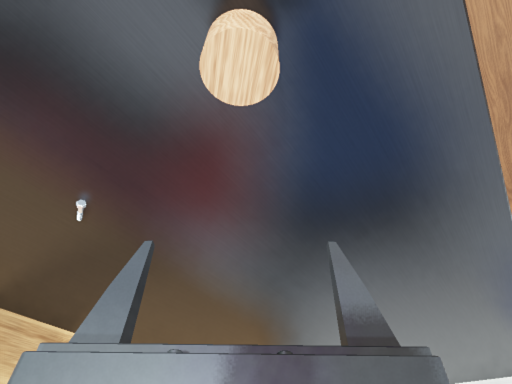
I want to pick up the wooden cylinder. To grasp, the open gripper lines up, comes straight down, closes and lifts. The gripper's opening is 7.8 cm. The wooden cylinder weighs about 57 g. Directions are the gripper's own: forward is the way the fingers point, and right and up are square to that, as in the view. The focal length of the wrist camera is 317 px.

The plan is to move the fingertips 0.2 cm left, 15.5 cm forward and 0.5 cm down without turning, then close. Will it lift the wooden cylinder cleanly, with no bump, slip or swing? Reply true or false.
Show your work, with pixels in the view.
Open fingertips: (199, 85) and (297, 84)
Their height above the table: 2.0 cm
Way in: clear.
The fingers overlap it by 1.8 cm from their tips.
They meet a corner or a slope.
That's too steep for friction to hold.
Answer: false

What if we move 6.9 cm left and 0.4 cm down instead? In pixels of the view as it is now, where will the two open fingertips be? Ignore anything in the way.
(8, 247) and (174, 248)

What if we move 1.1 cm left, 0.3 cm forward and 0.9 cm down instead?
(137, 248) and (300, 248)

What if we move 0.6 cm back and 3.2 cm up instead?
(127, 206) and (343, 206)

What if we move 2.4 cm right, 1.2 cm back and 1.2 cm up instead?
(197, 251) and (396, 252)

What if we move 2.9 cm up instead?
(135, 200) and (338, 200)

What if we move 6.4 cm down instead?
(180, 304) and (311, 305)

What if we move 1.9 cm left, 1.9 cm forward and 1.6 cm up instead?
(113, 187) and (284, 187)
